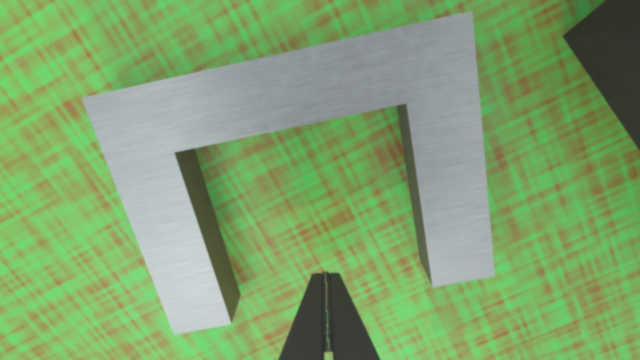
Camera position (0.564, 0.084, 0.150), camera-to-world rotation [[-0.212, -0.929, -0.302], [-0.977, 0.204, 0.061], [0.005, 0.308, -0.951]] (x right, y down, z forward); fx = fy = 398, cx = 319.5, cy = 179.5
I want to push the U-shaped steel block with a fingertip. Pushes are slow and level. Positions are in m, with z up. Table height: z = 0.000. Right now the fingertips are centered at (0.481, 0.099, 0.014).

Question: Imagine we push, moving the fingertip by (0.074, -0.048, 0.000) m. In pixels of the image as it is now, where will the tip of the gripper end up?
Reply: (421, 57)

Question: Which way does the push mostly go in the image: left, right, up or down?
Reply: up

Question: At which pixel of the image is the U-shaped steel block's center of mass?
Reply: (298, 158)

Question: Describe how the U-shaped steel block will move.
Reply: It slides, and turns counterclockwise by about 10° (seen from above).
